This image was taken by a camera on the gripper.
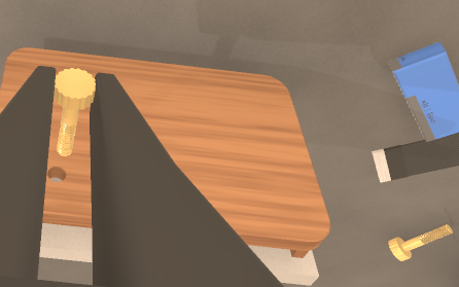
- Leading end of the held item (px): (64, 150)
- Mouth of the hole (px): (56, 174)
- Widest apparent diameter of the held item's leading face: 16 px
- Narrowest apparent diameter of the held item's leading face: 13 px
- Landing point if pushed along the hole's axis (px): (63, 158)
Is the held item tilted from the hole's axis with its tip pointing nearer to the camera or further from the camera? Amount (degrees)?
0°
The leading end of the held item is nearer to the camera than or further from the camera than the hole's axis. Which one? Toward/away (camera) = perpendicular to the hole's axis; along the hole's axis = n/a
Further
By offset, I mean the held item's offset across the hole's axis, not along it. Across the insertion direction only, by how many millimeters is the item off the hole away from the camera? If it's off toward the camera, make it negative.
+5 mm
